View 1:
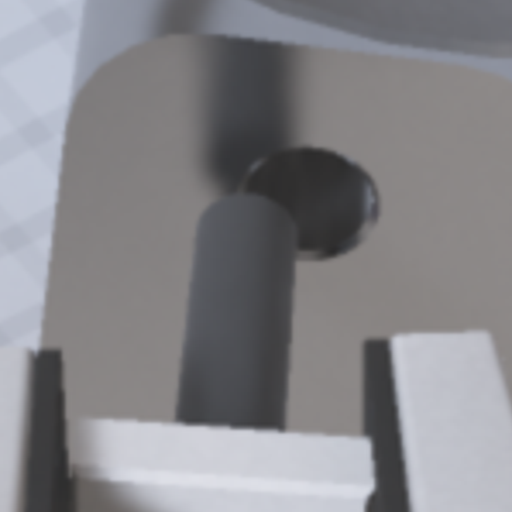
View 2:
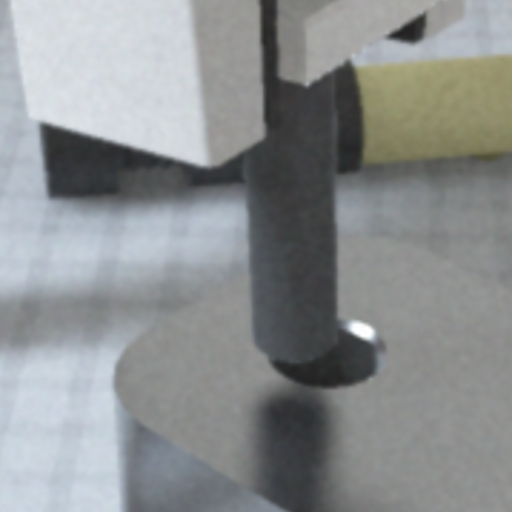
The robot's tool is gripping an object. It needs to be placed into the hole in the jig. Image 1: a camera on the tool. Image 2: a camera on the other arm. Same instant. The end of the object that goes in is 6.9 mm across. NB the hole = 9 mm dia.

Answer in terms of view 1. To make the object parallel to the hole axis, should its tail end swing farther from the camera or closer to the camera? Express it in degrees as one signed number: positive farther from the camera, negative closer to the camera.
+1
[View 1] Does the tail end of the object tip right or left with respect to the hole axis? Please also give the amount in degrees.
1° left
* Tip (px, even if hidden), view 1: (247, 228)
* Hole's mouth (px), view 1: (307, 204)
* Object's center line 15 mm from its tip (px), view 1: (234, 373)
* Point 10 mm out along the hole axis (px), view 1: (305, 299)
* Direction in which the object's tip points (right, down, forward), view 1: [0.05, -0.50, 0.86]
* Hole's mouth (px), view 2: (327, 352)
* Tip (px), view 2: (295, 342)
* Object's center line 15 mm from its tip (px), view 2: (290, 183)
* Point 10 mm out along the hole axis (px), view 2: (329, 251)
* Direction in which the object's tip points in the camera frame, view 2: [0.02, 0.81, 0.58]
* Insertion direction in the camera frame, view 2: [-0.01, 0.81, 0.58]
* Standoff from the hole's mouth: 3.2 mm
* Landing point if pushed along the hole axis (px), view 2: (295, 374)
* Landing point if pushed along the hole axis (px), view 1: (248, 199)
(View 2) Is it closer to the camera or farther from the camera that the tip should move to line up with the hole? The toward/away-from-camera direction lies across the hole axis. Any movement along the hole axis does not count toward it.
Farther
